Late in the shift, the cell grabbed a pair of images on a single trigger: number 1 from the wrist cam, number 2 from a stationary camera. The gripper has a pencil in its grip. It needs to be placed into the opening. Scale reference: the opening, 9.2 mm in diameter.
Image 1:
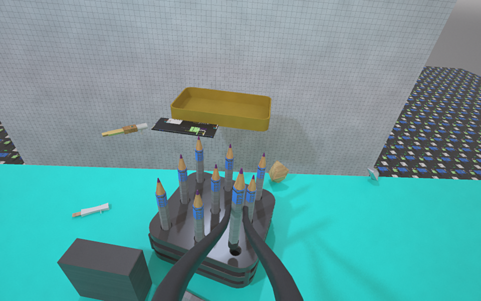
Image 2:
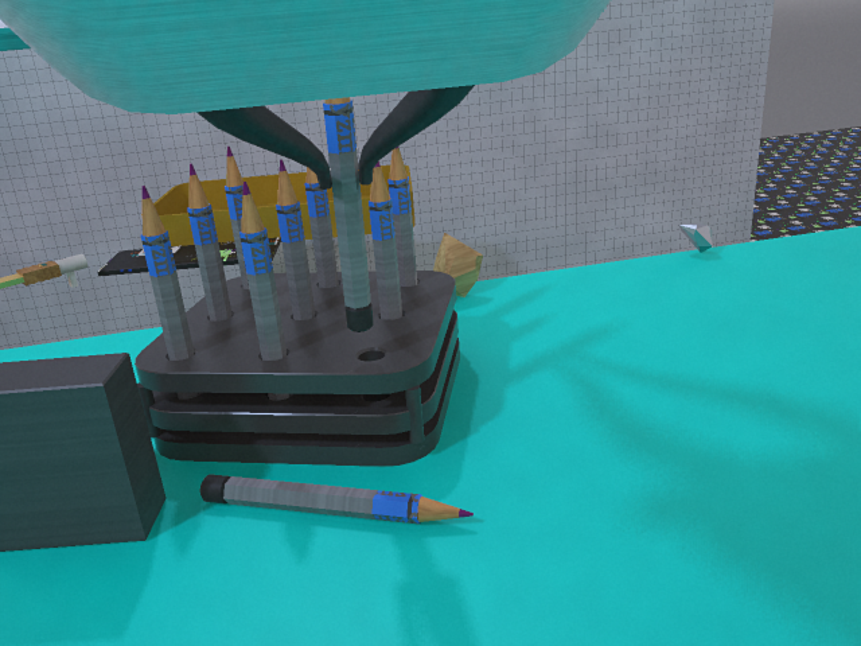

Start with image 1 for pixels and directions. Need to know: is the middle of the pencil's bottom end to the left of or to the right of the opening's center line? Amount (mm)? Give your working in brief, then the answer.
Bottom at (233, 245), opening at (235, 250)
Gap along the axis ≈ 11.3 mm
Pushed straight in, it lands at (232, 253)
Its miss has a component of 2.9 px left
Scale that way ≈ 1.14 px/mm
Offset = 2.9 / 1.14 = 2.5 mm
=> left, 2.5 mm

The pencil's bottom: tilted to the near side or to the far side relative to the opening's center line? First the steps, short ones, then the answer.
If it were straight, the pencil would be seen about 33° from end-on
It's seen about 31° from end-on
Its rear end leans 33 - 31 = 2° to the near side, so its bottom points to the far side
=> far side
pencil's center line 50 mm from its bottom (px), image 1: (237, 207)
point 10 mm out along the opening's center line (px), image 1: (236, 243)
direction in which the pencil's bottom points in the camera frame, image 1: [-0.09, 0.78, 0.62]
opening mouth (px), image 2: (371, 354)
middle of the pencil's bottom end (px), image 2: (360, 327)
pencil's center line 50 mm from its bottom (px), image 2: (345, 179)
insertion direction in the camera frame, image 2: [0.08, 0.92, 0.39]
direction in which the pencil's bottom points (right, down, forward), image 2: [0.06, 0.90, 0.43]
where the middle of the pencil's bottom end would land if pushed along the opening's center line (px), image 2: (364, 358)
